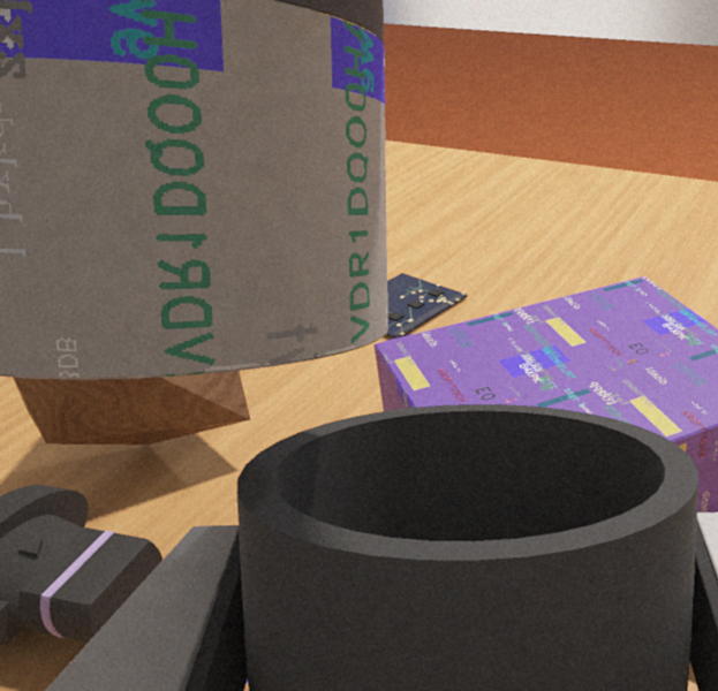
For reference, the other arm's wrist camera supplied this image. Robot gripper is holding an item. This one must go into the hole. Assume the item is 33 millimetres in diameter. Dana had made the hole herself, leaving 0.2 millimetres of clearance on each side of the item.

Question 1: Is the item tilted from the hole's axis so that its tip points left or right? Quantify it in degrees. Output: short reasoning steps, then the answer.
Tip at (178, 335)
20 mm back along its center line: (161, 75)
If it were straight, that would be at (159, 75)
The difference has a component of 2.2 px right
At about 14.55 px/mm, that's 2.2 / 14.55 = 0.2 mm
Its tail end leans asin(0.2 / 20) = 1° that way, so its tip points left
Answer: 1° left
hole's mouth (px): (474, 460)
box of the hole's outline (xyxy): [275, 410, 664, 541]
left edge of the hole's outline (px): (274, 475)
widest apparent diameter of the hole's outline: 389 px
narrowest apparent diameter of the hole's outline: 130 px
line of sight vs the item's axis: 81°
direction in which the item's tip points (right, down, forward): [-0.02, 0.98, 0.18]
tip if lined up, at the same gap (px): (474, 331)
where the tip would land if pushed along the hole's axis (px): (187, 472)
